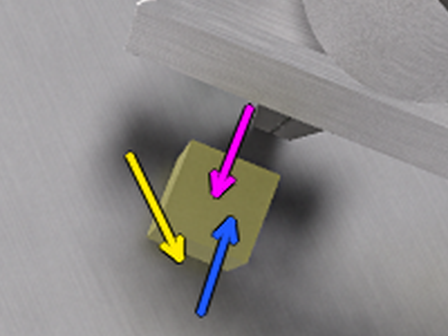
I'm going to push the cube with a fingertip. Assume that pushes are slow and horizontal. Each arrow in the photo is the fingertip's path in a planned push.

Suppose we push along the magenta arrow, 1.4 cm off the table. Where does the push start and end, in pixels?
From [249, 108] to [216, 193]

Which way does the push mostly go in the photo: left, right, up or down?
down

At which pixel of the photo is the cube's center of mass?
[210, 207]

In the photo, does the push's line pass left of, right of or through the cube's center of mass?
Through it

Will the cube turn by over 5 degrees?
No.
